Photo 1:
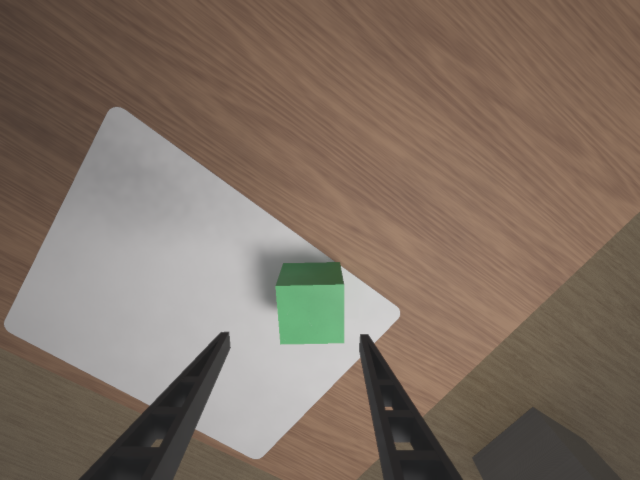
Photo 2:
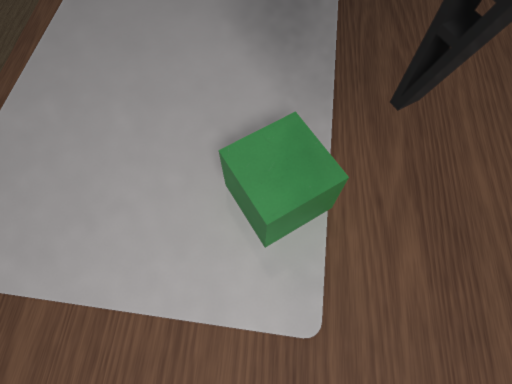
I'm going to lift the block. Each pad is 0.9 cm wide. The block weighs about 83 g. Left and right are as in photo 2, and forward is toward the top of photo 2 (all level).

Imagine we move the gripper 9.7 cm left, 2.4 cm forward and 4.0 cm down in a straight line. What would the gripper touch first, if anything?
Nothing
